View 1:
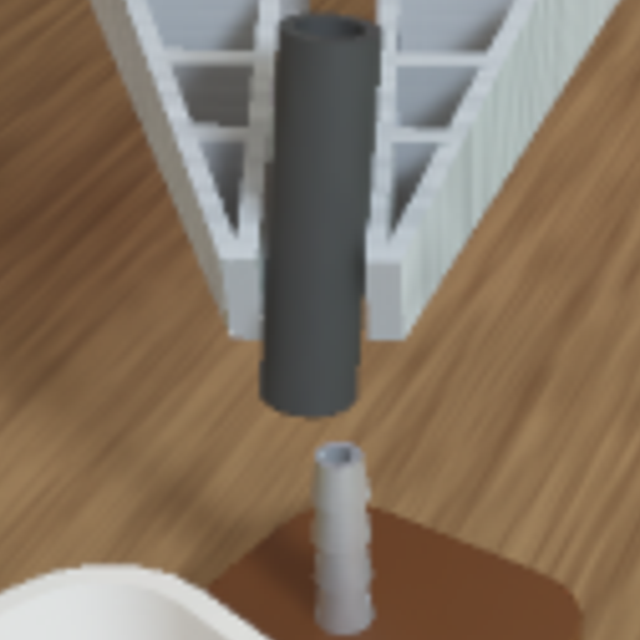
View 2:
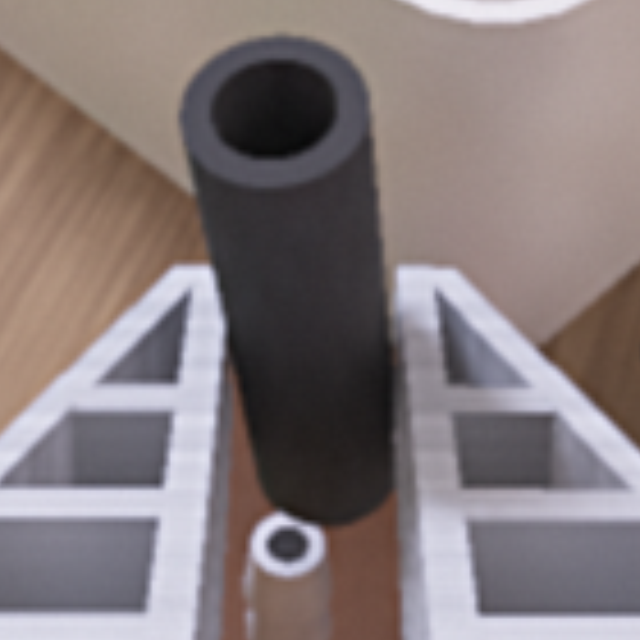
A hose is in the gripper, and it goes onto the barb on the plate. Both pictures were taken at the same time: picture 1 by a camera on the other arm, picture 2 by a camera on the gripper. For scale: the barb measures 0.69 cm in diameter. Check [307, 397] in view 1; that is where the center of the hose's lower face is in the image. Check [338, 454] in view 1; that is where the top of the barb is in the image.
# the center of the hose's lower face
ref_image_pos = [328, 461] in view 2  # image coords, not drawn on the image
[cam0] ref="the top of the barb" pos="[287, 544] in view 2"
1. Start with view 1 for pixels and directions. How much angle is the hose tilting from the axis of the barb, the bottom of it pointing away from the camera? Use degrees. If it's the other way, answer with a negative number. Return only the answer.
-8

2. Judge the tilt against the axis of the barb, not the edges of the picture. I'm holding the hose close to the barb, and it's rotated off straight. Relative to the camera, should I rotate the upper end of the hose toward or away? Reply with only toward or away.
toward

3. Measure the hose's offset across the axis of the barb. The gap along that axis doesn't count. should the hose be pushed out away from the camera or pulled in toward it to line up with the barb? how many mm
pushed out away from the camera, 1.0 mm

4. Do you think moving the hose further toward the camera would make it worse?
Yes

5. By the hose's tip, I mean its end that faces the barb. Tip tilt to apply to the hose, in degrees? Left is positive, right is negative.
-5°

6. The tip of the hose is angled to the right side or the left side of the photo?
It is angled to the left side.

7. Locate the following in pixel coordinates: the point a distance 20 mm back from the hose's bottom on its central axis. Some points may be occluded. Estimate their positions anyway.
[318, 229]

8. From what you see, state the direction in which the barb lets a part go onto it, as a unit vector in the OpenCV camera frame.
[-0.02, 0.84, 0.55]

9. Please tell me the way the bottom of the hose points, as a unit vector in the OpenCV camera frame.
[-0.10, 0.90, 0.42]

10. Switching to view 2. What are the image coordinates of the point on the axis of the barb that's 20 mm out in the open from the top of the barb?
[286, 378]

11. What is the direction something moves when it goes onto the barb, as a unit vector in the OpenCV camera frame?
[-0.01, 0.75, 0.66]

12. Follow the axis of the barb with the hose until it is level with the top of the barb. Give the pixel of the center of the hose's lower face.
[327, 529]

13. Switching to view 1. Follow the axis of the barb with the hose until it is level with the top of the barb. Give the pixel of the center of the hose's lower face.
[310, 461]
